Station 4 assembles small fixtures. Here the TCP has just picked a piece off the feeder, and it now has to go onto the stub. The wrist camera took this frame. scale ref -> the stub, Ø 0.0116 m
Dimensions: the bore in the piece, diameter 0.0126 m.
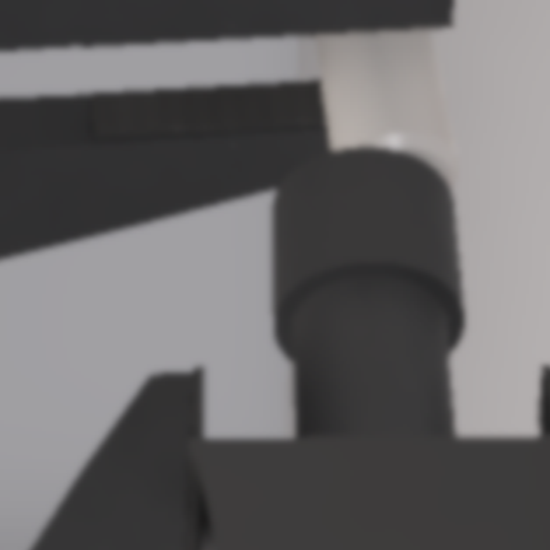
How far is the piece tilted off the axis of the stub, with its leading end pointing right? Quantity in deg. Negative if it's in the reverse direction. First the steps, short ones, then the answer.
Leading end at (363, 209)
30 mm back along its center line: (377, 472)
If it were straight, that would be at (406, 477)
The difference has a component of 27.4 px left
At about 12.03 px/mm, that's 27.4 / 12.03 = 2.3 mm
Its rear end leans asin(2.3 / 30) = 4° that way, so its leading end points right
Answer: 4
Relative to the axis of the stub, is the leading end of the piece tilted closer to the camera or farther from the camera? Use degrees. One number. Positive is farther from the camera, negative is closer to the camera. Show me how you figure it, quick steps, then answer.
Leading end at (363, 209)
30 mm back along its center line: (377, 472)
If it were straight, that would be at (406, 477)
The difference has a component of 8.8 px closer to the camera
At about 6.57 px/mm, that's 8.8 / 6.57 = 1.3 mm
Its rear end leans asin(1.3 / 30) = 2° that way, so its leading end points farther from the camera
Answer: 2
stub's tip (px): (399, 184)
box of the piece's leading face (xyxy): [272, 144, 454, 269]
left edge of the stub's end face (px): (349, 193)
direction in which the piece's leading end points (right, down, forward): [-0.02, -0.77, 0.64]
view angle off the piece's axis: 47°
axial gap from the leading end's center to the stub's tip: 2.7 mm
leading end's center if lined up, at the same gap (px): (403, 205)
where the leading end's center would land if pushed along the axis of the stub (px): (359, 187)
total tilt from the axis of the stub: 5°
